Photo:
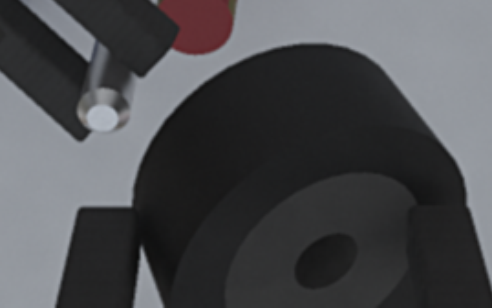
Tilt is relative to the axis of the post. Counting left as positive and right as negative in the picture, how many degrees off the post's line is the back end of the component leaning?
-23°
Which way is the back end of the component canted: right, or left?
It's canted right.
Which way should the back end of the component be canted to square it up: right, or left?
It should be canted left.
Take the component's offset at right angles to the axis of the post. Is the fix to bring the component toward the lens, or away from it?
Away from the lens, 5.9 mm.
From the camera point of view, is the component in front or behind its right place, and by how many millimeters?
In front, 5.9 mm
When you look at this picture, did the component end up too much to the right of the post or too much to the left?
right
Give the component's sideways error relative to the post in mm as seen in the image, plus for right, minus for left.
+28.6 mm
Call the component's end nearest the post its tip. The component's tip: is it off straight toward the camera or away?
Toward, by 2°.
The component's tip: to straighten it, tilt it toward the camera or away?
Away, by 2°.
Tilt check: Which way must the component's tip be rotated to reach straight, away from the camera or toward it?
The tip must be rotated 2° away from the camera.
